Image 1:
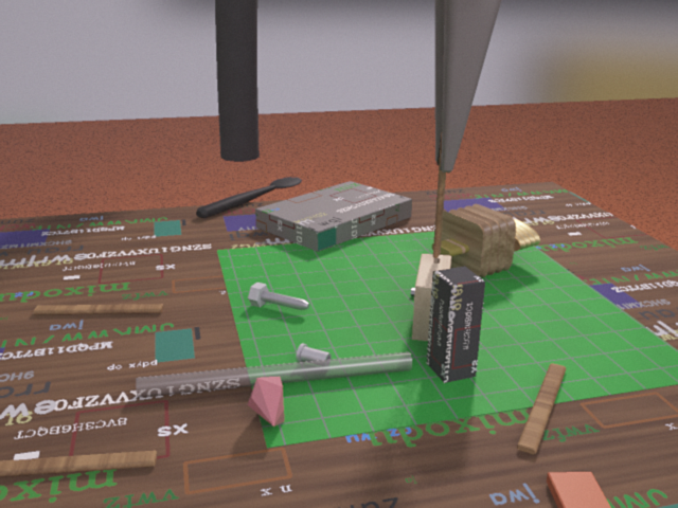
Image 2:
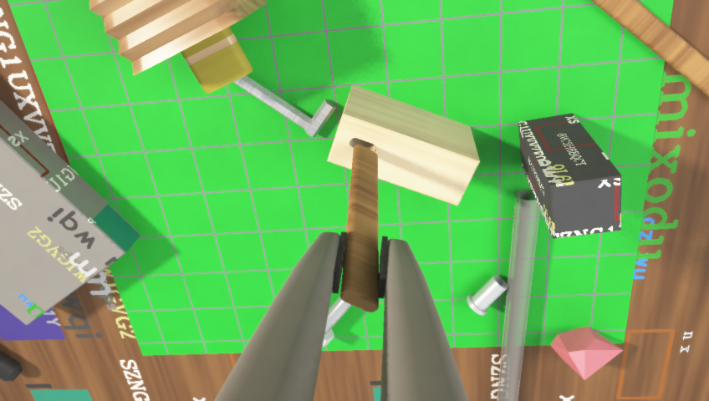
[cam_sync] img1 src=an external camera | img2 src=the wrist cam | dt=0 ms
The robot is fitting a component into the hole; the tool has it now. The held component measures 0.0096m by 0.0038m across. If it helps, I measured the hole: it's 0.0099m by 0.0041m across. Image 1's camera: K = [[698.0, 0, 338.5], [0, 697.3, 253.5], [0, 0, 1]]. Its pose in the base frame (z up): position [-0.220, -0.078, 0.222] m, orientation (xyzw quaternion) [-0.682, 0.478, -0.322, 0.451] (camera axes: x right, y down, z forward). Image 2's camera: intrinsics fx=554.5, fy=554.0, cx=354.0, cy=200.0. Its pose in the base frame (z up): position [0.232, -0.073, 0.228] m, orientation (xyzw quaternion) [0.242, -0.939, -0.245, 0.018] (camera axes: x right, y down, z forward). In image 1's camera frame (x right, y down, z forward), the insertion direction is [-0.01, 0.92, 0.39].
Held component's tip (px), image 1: [436, 255]
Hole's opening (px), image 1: [436, 260]
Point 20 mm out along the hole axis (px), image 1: [438, 232]
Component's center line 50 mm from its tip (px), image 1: [441, 184]
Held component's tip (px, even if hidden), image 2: [365, 152]
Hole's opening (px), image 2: [362, 145]
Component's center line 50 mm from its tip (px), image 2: [362, 223]
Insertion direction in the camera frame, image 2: [0.09, -0.47, 0.88]
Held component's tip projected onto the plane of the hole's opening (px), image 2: [366, 148]
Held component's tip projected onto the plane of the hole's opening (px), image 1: [436, 261]

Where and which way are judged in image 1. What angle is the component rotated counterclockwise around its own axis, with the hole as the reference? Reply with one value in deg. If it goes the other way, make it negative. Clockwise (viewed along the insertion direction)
-9.5

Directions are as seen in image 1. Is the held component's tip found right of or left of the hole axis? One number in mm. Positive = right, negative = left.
0

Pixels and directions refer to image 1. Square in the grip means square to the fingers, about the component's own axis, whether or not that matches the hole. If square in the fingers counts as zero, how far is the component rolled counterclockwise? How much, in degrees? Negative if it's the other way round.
-23.5

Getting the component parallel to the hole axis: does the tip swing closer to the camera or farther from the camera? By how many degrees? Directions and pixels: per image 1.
Closer, 3.1°

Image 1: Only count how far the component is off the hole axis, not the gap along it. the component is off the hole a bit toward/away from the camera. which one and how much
toward, 2 mm

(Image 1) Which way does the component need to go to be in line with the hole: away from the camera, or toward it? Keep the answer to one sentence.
It needs to go away from the camera.

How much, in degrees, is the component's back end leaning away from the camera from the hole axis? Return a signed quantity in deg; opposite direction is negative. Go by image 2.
0.4
